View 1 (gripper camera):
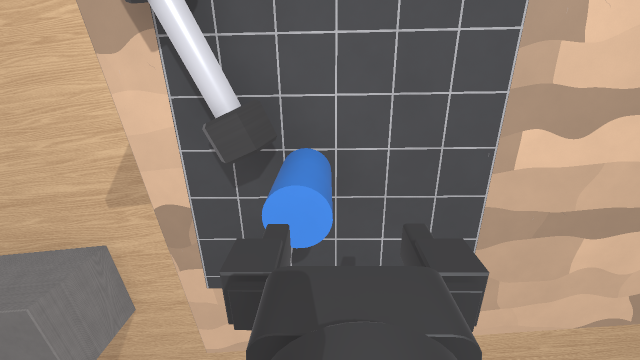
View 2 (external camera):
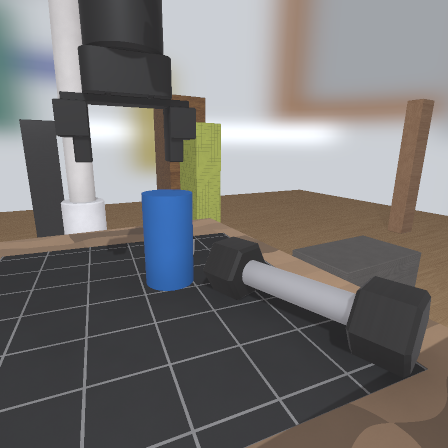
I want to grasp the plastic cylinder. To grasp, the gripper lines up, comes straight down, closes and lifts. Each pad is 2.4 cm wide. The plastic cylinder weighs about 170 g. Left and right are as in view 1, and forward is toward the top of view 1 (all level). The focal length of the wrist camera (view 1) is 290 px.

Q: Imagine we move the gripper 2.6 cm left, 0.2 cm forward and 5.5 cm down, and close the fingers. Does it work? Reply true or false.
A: true
